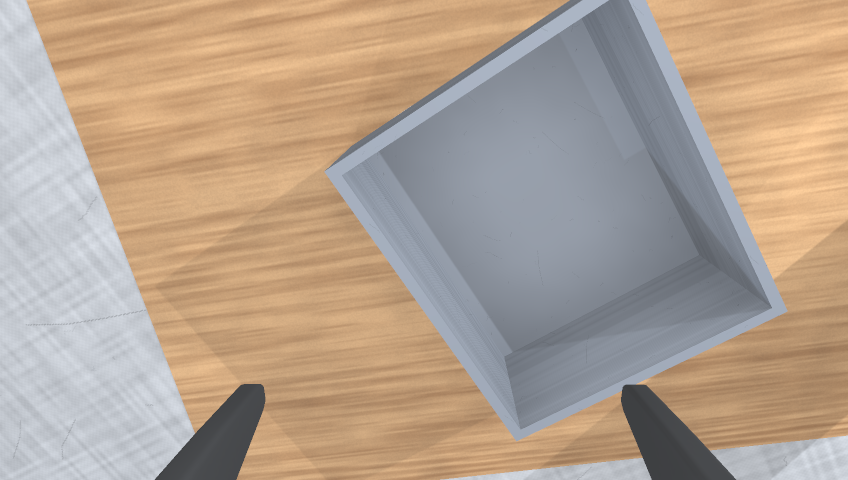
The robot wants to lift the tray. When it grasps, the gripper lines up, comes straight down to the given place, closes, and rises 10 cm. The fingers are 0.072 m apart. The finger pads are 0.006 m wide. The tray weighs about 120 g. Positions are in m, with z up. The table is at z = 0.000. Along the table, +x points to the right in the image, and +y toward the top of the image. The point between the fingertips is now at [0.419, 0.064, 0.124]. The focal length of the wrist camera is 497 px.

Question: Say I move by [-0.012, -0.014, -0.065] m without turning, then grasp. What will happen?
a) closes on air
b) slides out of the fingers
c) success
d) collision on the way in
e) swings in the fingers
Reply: a
